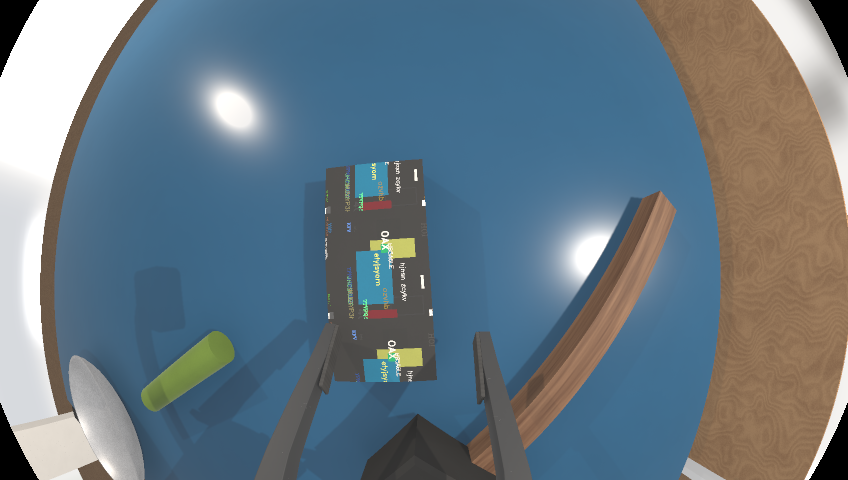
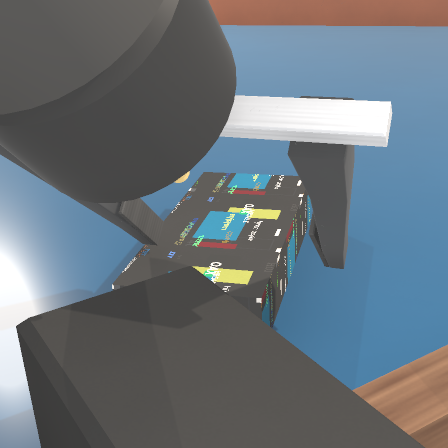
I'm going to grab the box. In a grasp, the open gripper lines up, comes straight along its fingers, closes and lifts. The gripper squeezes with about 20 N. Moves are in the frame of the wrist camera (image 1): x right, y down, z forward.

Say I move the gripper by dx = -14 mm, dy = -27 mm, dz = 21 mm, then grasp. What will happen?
It's held firmly, and lifts cleanly.

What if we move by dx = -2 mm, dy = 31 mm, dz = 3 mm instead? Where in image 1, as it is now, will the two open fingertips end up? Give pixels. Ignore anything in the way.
(343, 379) and (466, 386)

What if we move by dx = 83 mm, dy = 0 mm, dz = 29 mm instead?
(488, 315) and (584, 312)
